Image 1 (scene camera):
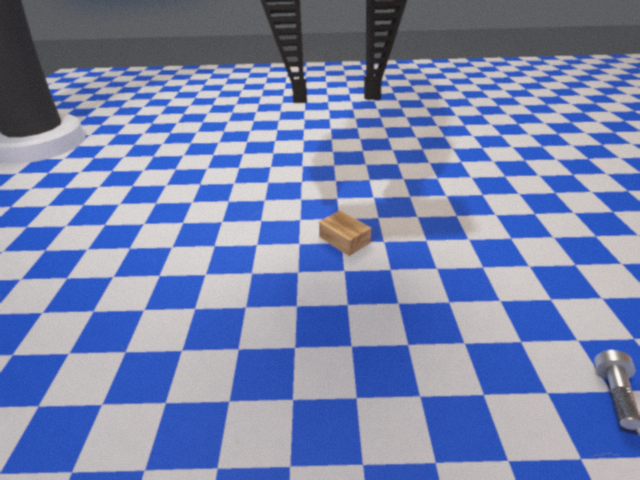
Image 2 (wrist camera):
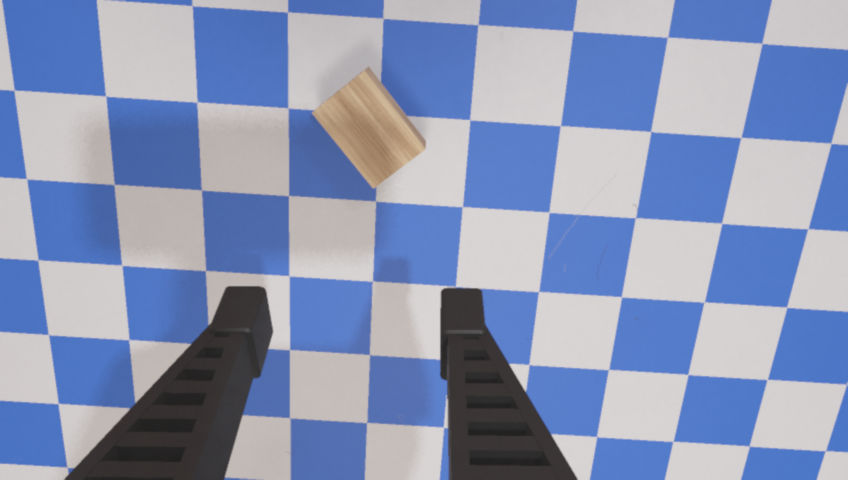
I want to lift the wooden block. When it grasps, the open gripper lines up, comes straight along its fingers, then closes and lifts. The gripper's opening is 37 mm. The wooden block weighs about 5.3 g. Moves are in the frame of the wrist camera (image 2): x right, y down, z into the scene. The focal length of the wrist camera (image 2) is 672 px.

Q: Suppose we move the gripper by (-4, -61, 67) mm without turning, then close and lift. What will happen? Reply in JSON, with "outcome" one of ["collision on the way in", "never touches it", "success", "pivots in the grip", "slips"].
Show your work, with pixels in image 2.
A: Open fingertips: (305, 95) and (421, 95)
Their height above the table: 8 mm
Way in: clear.
The fingers overlap it by 7 mm from their tips.
Width at the pads: 28 mm
Once gripped, the pads press on it about 10° from head-on.
Weight: about 5.3 g
Center of mass: (370, 127)
The pads can hold that.
Answer: {"outcome": "success"}
